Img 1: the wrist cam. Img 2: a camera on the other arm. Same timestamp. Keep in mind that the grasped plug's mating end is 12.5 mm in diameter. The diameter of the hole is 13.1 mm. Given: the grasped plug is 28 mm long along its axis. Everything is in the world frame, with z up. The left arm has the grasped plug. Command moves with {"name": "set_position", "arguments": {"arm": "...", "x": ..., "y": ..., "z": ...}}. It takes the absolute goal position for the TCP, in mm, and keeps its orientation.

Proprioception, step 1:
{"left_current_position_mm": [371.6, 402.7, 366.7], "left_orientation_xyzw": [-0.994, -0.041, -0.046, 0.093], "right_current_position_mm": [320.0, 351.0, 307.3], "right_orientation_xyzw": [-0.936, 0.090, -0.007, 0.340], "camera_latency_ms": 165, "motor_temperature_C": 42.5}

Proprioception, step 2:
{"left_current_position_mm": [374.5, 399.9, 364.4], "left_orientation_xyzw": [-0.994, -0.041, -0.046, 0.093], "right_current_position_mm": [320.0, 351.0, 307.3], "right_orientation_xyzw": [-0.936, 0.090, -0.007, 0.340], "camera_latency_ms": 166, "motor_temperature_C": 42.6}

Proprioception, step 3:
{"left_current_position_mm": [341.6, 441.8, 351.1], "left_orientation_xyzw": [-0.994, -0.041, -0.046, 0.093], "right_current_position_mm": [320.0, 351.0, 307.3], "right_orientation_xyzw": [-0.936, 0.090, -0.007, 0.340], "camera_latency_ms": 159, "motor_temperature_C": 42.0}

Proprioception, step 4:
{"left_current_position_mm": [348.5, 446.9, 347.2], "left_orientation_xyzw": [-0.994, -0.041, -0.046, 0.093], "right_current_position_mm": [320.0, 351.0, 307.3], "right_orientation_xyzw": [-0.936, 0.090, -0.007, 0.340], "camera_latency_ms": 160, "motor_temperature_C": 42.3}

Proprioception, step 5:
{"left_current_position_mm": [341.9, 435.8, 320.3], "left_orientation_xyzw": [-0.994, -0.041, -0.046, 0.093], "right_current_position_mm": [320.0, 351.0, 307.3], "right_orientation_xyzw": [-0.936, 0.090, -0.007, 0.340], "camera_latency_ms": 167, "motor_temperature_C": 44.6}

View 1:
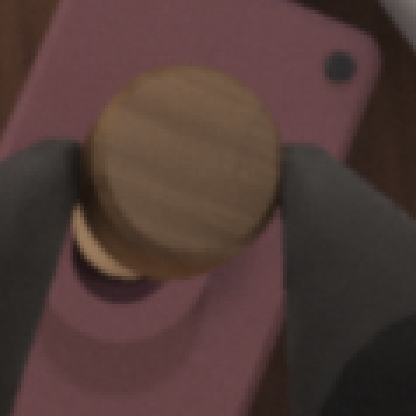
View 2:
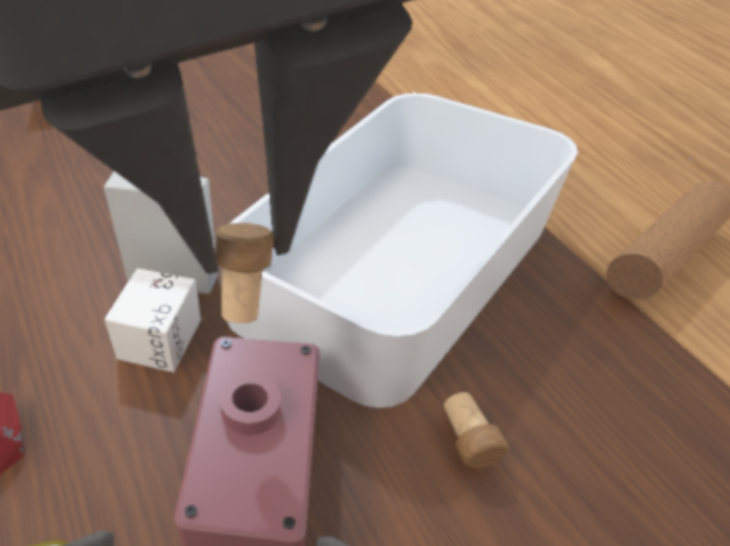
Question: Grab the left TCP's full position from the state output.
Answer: [341.9, 435.8, 320.3]
